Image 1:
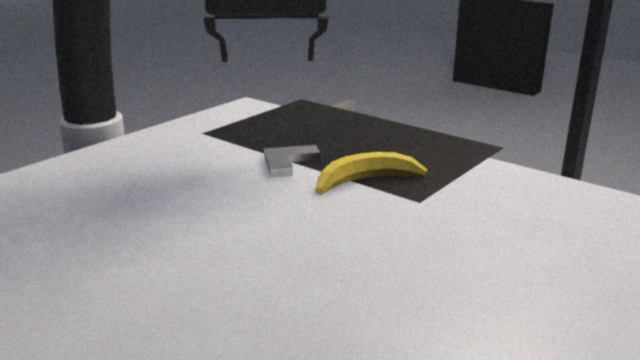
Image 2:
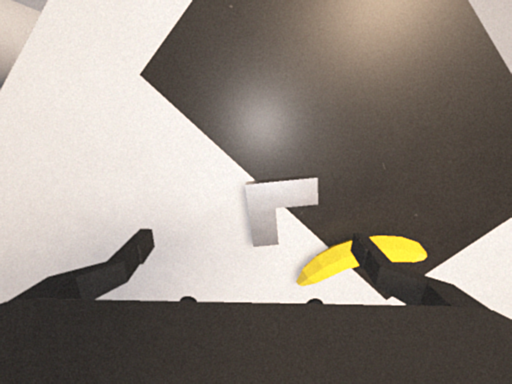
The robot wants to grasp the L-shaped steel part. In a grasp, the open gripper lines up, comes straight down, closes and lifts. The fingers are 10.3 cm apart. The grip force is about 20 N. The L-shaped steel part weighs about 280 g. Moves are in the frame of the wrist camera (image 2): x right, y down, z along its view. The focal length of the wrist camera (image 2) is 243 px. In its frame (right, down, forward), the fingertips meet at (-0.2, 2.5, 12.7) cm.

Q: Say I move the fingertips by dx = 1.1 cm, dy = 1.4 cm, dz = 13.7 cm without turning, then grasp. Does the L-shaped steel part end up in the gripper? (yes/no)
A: yes

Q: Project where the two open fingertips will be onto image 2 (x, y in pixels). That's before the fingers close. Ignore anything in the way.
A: (216, 227) and (311, 229)
